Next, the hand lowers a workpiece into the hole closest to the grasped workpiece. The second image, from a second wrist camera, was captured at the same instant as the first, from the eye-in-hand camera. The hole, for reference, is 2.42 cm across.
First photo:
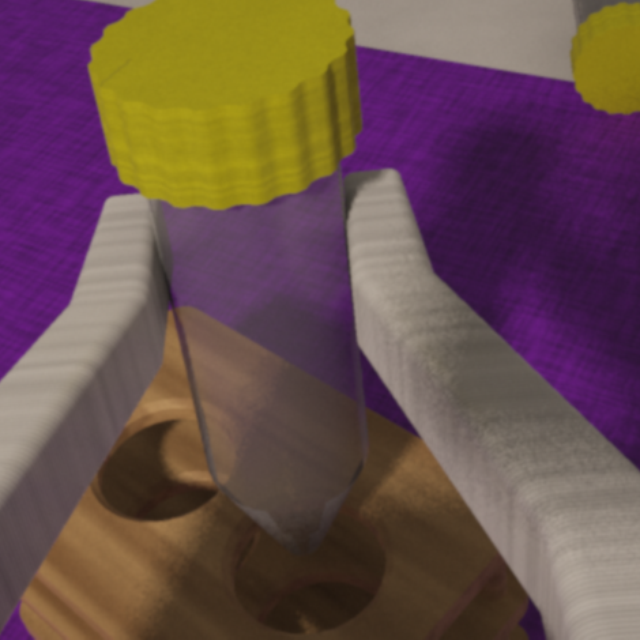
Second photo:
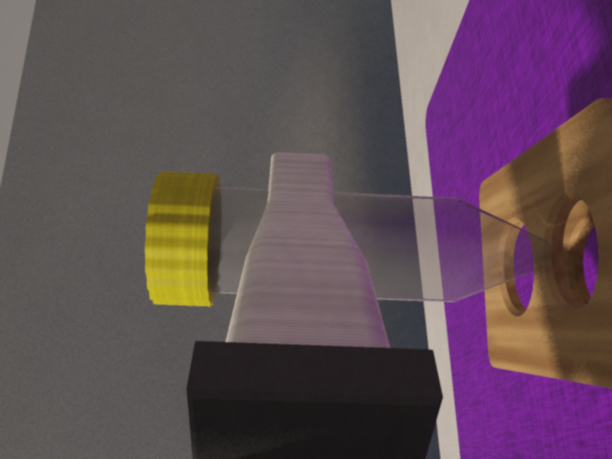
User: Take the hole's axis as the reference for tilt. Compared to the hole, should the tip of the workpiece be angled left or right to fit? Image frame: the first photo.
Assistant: Right.

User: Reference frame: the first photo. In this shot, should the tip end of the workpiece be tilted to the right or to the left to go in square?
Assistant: It should be tilted to the right.

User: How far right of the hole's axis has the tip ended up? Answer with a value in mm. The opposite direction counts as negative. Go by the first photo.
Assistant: 0

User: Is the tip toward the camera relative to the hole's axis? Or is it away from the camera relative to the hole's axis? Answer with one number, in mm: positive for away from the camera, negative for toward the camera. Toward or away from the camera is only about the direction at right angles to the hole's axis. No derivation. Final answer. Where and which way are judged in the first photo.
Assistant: 0

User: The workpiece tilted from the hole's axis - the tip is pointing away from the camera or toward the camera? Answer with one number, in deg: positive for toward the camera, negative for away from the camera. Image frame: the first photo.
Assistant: 2
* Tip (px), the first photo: (302, 539)
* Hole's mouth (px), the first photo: (306, 558)
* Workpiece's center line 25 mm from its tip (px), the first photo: (283, 425)
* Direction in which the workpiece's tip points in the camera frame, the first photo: [0.12, 0.79, 0.60]
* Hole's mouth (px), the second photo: (568, 252)
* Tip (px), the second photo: (546, 253)
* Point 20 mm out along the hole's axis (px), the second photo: (479, 253)
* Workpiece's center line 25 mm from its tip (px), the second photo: (433, 249)
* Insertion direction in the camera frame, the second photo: [1.00, -0.01, 0.04]
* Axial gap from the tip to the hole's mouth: 5 mm
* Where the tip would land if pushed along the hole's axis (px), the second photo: (569, 253)
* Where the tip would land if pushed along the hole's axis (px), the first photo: (307, 559)

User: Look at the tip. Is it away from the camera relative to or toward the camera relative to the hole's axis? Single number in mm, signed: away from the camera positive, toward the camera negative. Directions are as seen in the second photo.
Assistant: 0

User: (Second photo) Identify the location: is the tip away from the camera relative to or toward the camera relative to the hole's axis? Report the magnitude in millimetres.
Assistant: 0 mm

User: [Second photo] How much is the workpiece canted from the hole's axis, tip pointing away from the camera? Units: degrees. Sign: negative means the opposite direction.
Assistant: 0
